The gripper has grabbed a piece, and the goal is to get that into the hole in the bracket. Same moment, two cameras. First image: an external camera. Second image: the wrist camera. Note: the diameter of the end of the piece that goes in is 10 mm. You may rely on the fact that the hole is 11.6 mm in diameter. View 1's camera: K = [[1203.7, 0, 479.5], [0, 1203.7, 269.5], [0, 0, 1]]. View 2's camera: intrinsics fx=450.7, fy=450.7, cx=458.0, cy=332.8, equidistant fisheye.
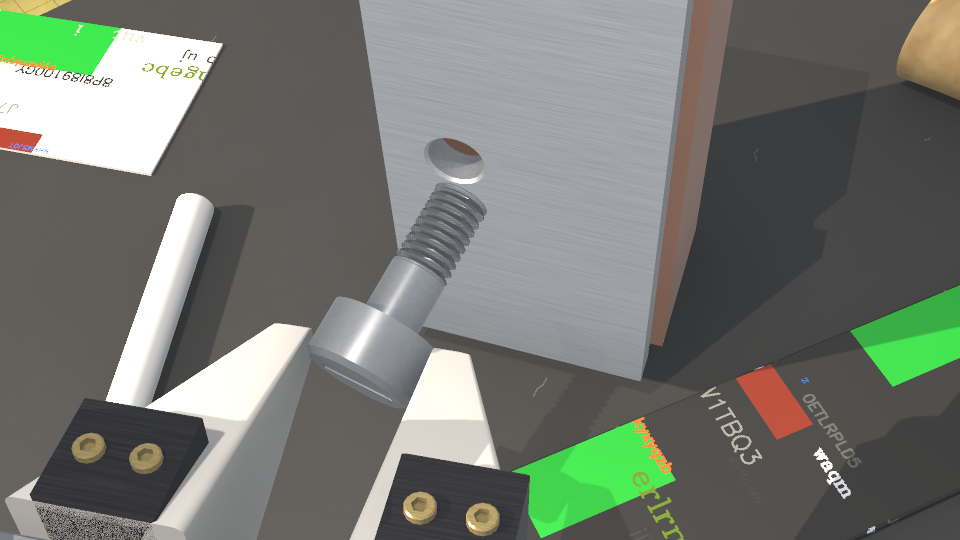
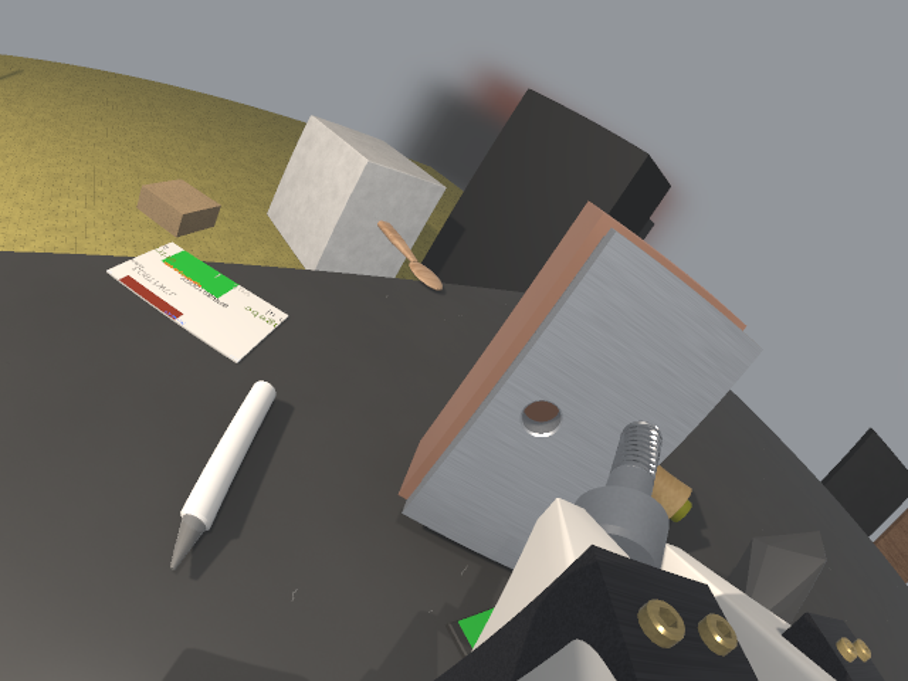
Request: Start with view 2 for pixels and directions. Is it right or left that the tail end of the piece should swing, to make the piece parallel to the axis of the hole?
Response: right
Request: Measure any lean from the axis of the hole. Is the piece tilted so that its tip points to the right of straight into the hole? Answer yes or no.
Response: yes
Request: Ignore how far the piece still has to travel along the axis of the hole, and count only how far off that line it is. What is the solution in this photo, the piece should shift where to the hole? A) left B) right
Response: A
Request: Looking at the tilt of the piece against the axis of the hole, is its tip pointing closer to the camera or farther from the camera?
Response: closer
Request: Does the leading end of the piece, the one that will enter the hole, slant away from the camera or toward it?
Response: toward
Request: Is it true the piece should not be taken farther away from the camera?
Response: No
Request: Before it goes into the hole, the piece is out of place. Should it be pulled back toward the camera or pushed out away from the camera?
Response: Pushed out
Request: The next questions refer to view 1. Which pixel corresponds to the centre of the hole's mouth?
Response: (454, 161)
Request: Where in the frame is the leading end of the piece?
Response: (462, 197)
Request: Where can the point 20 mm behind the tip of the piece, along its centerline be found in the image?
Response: (403, 299)
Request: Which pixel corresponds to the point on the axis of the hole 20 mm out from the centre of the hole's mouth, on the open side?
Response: (419, 237)
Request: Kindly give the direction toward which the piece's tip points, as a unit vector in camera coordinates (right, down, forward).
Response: [0.47, -0.84, 0.27]
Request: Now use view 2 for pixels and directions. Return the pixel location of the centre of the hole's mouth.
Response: (541, 419)
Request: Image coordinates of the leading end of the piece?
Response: (642, 436)
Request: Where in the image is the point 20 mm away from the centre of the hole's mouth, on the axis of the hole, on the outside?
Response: (541, 461)
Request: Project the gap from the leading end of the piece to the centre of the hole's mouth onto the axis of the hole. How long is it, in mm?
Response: 26.9 mm
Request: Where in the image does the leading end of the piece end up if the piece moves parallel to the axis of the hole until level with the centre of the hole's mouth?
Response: (624, 381)
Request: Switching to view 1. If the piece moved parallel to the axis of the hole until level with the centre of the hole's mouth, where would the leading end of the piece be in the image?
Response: (510, 87)
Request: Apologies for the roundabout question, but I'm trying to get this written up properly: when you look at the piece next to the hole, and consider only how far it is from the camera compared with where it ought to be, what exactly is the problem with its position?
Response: It's too close to the camera
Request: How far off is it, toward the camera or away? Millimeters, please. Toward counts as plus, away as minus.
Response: +26.0 mm
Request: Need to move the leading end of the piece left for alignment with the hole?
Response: yes
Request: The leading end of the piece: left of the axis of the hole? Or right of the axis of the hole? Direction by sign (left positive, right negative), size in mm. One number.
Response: -4.0
